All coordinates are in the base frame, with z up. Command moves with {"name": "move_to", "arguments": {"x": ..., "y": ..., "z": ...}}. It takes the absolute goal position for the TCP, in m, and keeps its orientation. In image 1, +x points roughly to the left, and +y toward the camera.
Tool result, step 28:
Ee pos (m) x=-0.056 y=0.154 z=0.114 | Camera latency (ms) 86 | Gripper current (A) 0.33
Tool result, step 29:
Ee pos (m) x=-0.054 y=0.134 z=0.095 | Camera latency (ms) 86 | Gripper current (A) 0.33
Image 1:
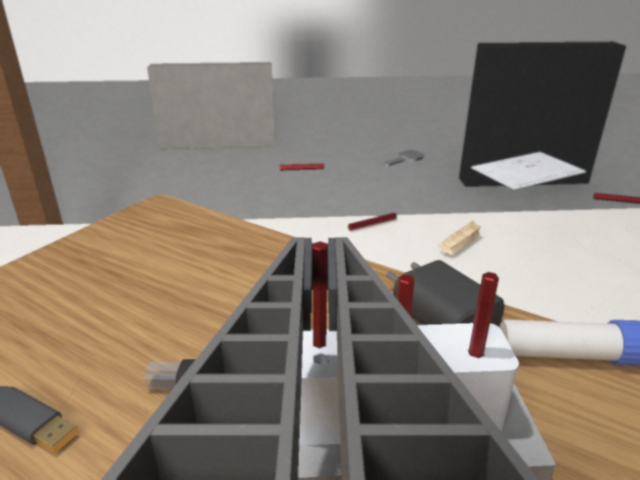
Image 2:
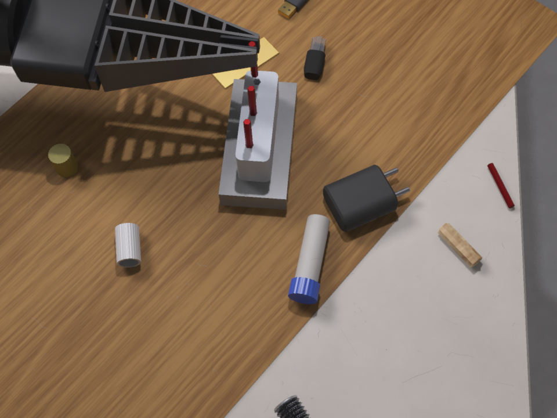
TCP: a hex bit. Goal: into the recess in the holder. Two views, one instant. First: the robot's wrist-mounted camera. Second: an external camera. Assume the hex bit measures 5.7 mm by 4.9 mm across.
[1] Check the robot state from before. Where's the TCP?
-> x=-0.054 y=0.134 z=0.095
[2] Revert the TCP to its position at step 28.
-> {"name": "move_to", "arguments": {"x": -0.056, "y": 0.154, "z": 0.114}}
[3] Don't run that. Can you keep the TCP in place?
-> {"name": "move_to", "arguments": {"x": -0.054, "y": 0.134, "z": 0.095}}
